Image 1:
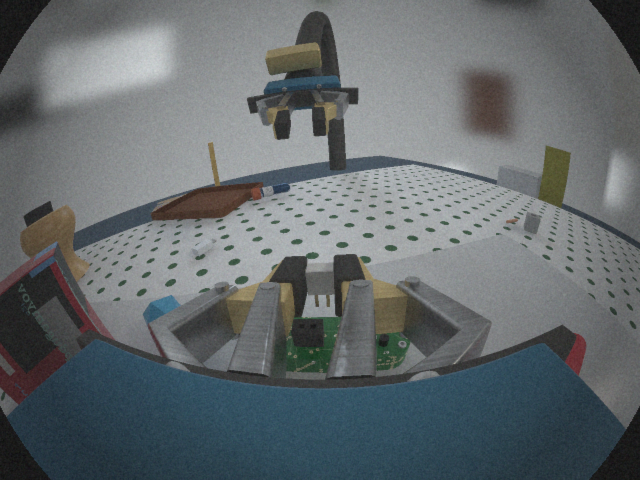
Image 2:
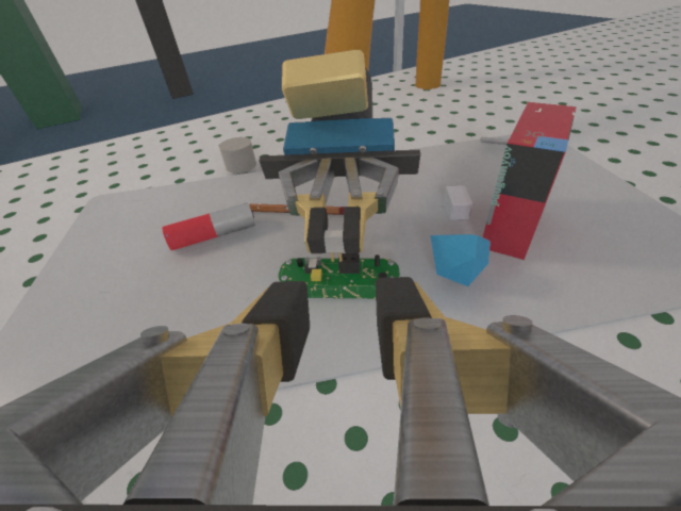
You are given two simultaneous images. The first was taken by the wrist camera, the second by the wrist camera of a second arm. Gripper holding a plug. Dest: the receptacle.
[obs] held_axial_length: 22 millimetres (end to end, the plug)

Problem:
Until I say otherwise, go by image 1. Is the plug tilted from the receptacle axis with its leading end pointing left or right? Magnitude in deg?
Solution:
0 degrees
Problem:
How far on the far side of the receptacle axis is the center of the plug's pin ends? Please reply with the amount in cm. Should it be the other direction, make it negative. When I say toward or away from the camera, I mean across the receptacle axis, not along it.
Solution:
0.67
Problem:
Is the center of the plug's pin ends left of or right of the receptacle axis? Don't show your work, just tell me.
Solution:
Right
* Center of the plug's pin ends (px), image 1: [322, 305]
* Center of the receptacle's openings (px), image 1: [307, 326]
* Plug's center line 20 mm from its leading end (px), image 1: [320, 270]
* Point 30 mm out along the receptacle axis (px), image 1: [298, 272]
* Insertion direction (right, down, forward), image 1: [0.07, 0.88, 0.46]
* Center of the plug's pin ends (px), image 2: [336, 260]
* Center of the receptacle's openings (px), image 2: [348, 258]
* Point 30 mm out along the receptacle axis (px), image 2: [346, 221]
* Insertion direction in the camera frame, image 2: [0.07, 0.74, 0.67]
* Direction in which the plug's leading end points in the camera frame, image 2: [0.07, 0.75, 0.66]
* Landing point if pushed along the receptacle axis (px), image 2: [337, 266]
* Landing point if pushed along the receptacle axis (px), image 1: [323, 313]
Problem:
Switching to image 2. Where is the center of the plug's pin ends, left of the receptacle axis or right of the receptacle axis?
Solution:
Left
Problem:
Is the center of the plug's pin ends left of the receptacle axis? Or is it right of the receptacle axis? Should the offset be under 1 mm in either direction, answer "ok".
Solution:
Left
